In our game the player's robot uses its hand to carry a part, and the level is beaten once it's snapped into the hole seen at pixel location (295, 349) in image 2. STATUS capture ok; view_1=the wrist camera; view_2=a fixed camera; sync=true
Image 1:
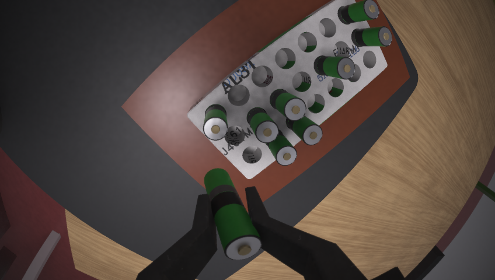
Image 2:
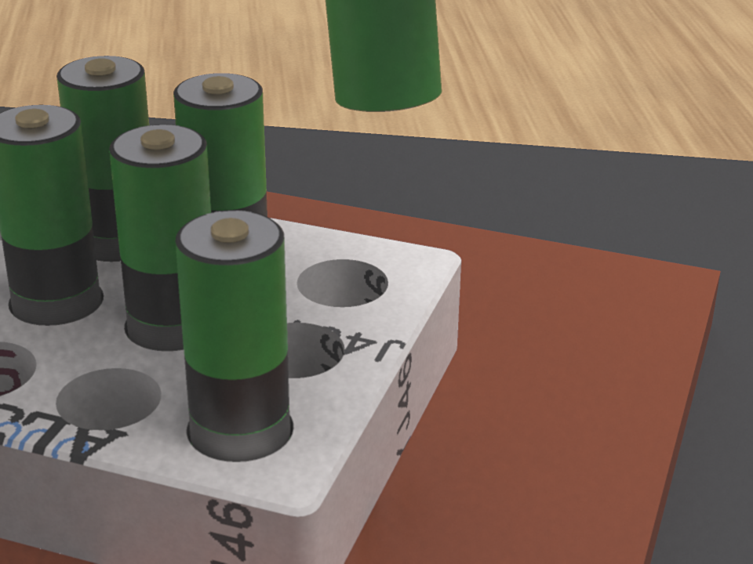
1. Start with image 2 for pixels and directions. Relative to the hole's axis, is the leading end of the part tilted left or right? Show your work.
Leading end at (388, 97)
10 mm back along its center line: (382, 23)
If it were straight, that would be at (389, 26)
The difference has a component of 6.9 px left
At about 7.68 px/mm, that's 6.9 / 7.68 = 0.9 mm
Its tail end leans asin(0.9 / 10) = 5° that way, so its leading end points right
Final answer: right

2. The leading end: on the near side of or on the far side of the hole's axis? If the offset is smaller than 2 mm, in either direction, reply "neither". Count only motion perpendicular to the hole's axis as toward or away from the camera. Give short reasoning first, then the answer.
Image 2: leading end at (388, 97), hole at (295, 349)
Image 1: leading end at (216, 179), hole at (234, 135)
Let g be the gap along the axis, d the offset away from image 2's camera, and s the offset to the right in image 2
s ≈ 13.6 mm
In image 2 it looks 33.2 mm out along the axis: 0.82 g + 0.57 d - 0.02 s = 33.2
In image 1 it looks -15.3 mm across the axis (right is positive): 0.74 d - 0.68 s = -15.3
Solving: g = 46.5 mm, d = -8.2 mm
Final answer: near side

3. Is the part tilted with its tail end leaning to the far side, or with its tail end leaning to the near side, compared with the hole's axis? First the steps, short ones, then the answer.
If it were straight, the part would be seen about 66° from end-on
It's seen about 74° from end-on
Its tail end leans 74 - 66 = 8° to the far side, so its leading end points to the near side
Final answer: far side

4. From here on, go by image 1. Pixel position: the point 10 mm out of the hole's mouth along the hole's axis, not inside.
(235, 140)

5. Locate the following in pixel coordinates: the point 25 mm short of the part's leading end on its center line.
(227, 207)

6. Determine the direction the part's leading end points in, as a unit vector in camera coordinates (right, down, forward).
[-0.31, -0.35, 0.88]

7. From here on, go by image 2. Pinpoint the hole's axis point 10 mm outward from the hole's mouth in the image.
(294, 295)

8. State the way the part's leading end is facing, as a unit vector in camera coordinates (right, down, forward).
[0.09, 0.91, 0.40]

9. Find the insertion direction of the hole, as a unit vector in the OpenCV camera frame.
[-0.01, 0.85, 0.53]

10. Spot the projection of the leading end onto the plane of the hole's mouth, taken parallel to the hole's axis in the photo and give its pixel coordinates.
(384, 380)

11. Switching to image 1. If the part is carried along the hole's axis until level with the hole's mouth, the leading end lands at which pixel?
(216, 145)
